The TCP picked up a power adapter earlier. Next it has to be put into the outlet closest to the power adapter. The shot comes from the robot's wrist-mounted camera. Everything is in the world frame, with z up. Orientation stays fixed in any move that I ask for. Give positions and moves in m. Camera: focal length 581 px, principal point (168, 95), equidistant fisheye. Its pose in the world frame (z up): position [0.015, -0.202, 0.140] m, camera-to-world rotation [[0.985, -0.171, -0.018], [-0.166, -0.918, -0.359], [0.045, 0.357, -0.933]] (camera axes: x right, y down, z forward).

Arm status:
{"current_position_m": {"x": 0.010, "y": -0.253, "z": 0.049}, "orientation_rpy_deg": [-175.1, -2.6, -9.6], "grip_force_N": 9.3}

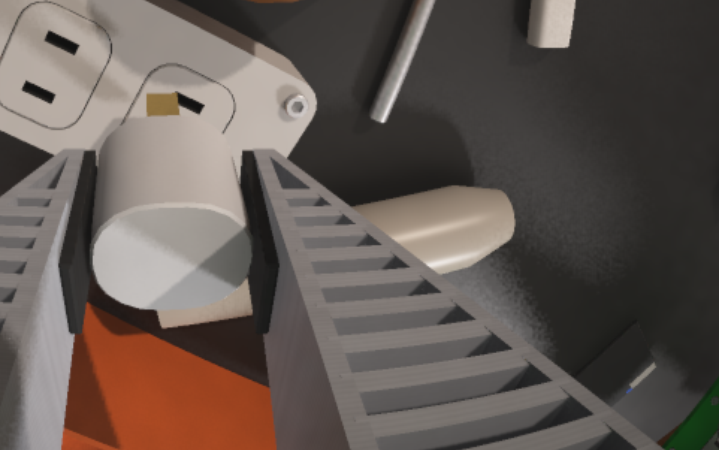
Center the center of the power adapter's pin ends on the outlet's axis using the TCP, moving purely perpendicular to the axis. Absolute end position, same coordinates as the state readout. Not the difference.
{"x": 0.012, "y": -0.258, "z": 0.049}
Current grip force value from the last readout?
9.3 N
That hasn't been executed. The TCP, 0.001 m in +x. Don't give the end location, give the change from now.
{"x": 0.001, "y": 0.000, "z": 0.000}
